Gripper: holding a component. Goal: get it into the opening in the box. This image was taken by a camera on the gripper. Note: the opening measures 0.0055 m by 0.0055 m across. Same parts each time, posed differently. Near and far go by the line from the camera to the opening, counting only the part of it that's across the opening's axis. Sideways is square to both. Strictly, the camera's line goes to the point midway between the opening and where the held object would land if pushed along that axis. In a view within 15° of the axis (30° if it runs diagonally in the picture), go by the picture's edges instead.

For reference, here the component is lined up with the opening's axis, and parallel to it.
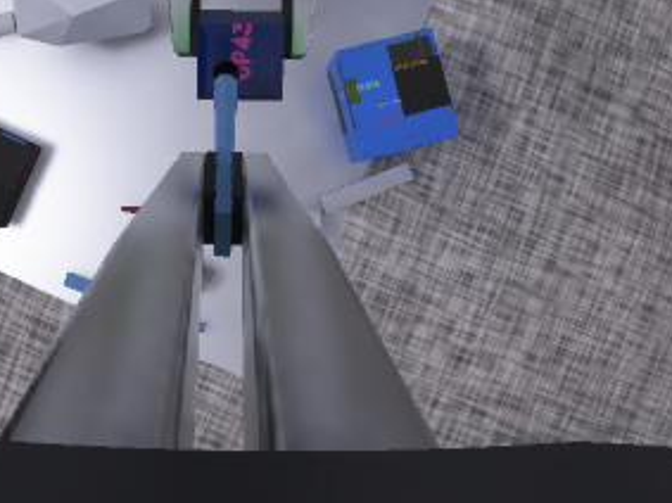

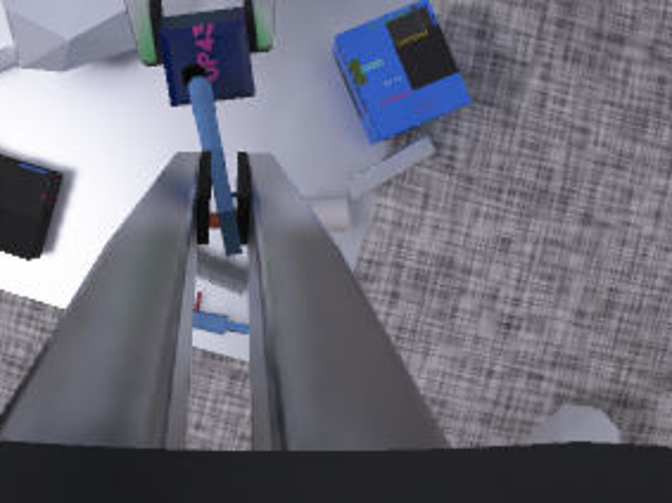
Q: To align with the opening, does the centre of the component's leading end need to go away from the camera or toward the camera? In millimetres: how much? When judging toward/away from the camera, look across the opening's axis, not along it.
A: 0.0 mm

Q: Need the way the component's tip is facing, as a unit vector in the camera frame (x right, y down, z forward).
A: [-0.09, -0.31, 0.95]

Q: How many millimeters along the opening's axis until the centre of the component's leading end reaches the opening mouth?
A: 7.1 mm

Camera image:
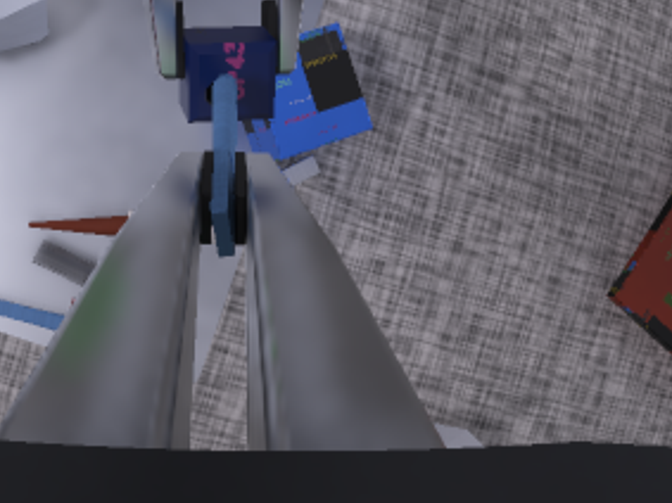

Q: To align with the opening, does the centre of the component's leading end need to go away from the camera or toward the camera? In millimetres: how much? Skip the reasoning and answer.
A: 1.5 mm away

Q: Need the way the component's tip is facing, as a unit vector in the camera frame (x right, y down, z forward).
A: [0.01, -0.32, 0.95]

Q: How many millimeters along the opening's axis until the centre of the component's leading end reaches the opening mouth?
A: 0.6 mm

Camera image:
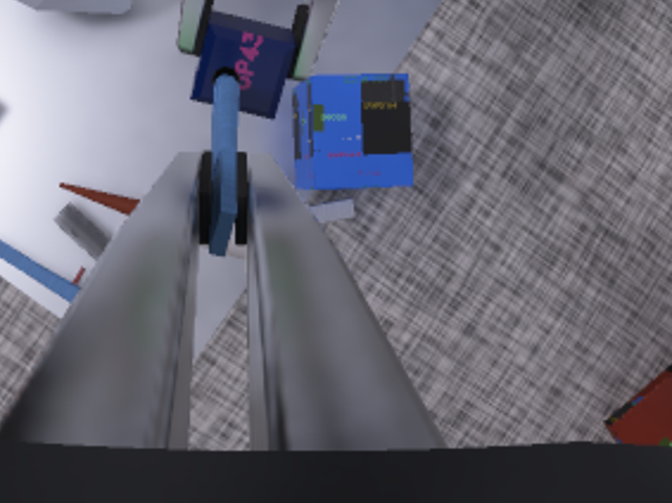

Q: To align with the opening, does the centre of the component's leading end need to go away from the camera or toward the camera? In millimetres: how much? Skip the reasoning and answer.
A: 0.2 mm toward

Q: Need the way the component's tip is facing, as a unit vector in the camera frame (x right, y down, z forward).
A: [0.01, -0.32, 0.95]

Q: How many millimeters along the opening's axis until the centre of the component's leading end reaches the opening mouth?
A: 3.1 mm
